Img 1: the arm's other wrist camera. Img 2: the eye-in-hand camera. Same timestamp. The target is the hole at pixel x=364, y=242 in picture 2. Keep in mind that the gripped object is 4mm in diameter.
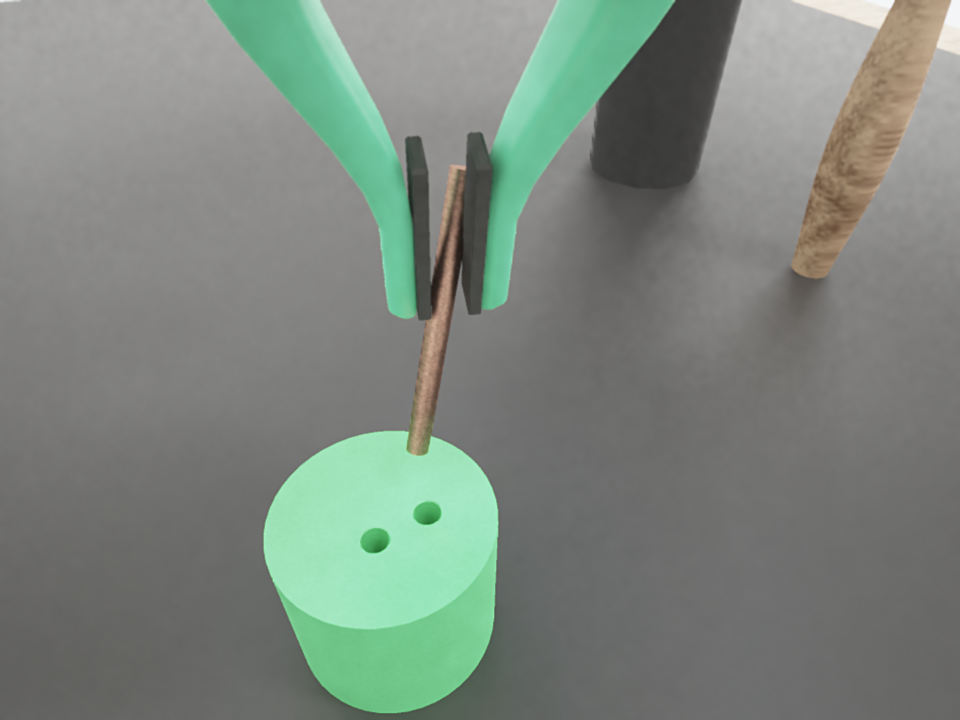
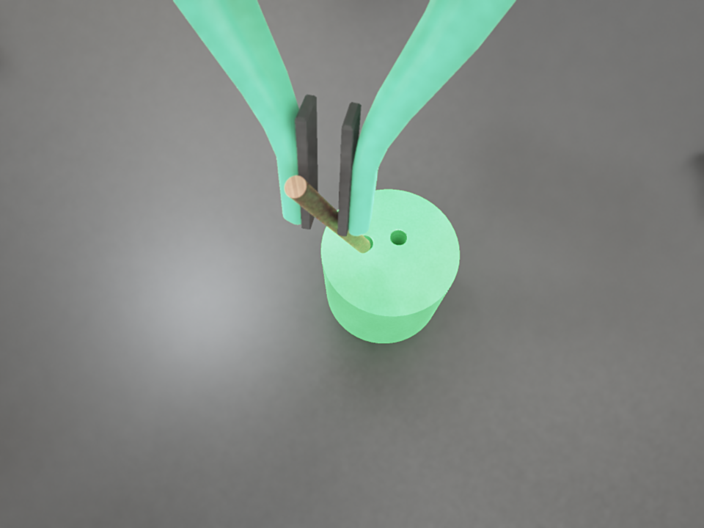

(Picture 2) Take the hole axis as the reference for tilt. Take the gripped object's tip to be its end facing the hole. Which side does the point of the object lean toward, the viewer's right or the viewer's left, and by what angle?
The viewer's right, 14.9°
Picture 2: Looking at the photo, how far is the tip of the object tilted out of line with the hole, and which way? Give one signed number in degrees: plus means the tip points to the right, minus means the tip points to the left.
14.9°
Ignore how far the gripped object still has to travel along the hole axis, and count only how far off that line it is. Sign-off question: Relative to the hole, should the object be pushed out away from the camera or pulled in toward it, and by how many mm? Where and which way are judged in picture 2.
Out away from the camera, 5.9 mm
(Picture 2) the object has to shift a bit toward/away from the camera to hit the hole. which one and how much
away, 5.9 mm
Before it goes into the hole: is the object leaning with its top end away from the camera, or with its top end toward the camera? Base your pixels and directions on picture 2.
toward
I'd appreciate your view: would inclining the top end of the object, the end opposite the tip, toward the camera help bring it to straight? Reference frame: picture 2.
No
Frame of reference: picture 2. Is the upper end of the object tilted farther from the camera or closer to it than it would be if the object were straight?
closer
